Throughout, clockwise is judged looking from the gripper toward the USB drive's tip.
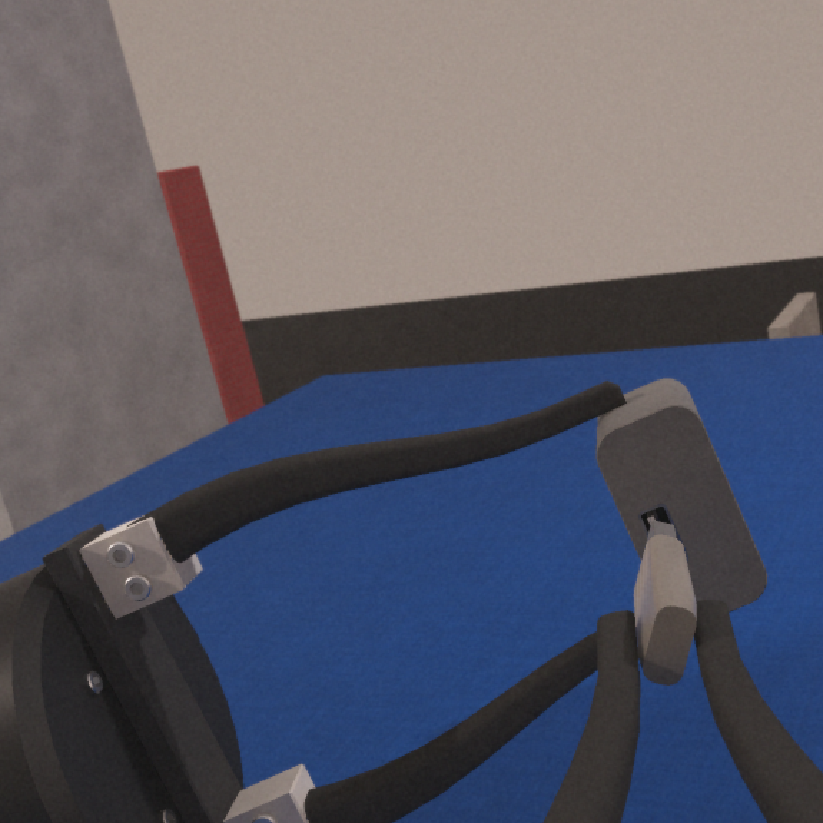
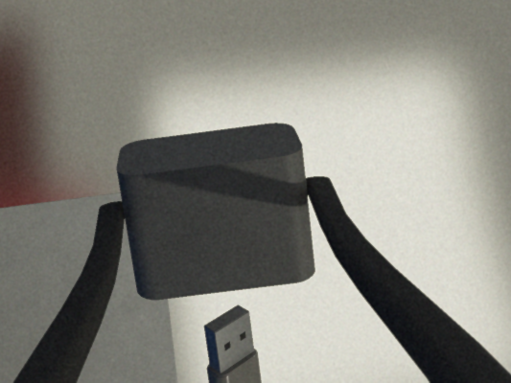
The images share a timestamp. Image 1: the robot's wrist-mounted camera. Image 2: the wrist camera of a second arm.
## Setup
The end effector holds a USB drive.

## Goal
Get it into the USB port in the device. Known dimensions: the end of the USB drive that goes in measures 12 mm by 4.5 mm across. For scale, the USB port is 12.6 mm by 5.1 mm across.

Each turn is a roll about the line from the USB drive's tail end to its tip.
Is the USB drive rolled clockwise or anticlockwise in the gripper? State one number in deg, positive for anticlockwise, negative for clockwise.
-22
